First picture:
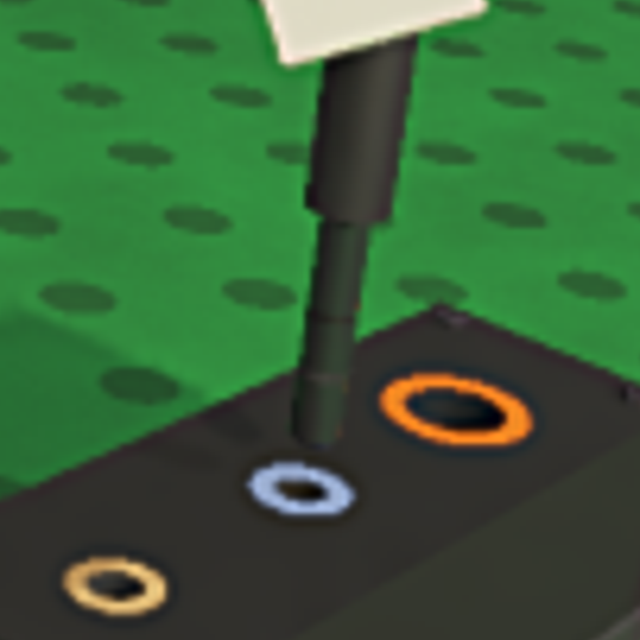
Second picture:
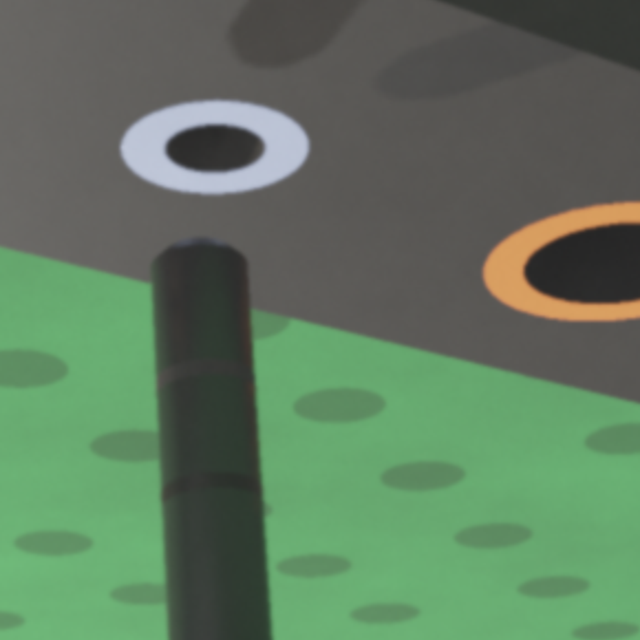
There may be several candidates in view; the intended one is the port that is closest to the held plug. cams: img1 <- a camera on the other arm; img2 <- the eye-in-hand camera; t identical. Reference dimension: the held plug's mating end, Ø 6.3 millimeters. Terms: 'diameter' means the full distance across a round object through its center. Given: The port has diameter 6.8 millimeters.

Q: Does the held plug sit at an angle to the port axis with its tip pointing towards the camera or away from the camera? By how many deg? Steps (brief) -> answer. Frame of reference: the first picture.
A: Tip at (313, 440)
30 mm back along its center line: (347, 208)
If it were straight, that would be at (350, 211)
The difference has a component of 3.4 px away from the camera
At about 3.04 px/mm, that's 3.4 / 3.04 = 1.1 mm
Its rear end leans asin(1.1 / 30) = 2° that way, so its tip points towards the camera
So: towards, 2 deg
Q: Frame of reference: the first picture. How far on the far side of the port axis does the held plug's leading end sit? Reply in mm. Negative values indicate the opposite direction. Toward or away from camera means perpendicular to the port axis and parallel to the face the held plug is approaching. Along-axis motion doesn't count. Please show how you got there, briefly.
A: The first picture: tip at (313, 440), port at (301, 490)
The second picture: tip at (198, 253), port at (215, 148)
Let g be the gap along the axis, d the offset away from the first picture's camera, and s the offset to the right in the first picture
s ≈ 0.5 mm
In the first picture it looks 6.1 mm out along the axis: 0.89 g + 0.45 d = 6.1
In the second picture it looks -1.2 mm across the axis (right is positive): 1.0 d = -1.2
Solving: g = 7.5 mm, d = -1.2 mm
So: -1.2
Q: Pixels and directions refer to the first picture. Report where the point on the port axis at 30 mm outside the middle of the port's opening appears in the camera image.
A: (337, 265)
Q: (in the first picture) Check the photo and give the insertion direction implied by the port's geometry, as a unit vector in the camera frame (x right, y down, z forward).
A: [-0.16, 0.93, 0.32]
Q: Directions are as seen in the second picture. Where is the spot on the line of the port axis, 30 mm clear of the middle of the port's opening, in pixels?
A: (223, 583)
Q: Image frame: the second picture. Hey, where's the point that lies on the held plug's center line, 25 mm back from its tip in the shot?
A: (219, 623)
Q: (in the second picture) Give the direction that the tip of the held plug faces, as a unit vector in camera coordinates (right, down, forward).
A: [-0.06, -0.91, 0.41]
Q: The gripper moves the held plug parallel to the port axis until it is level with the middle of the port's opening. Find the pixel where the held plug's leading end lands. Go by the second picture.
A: (196, 152)
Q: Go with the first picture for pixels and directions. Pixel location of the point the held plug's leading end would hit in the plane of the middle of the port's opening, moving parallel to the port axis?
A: (304, 495)
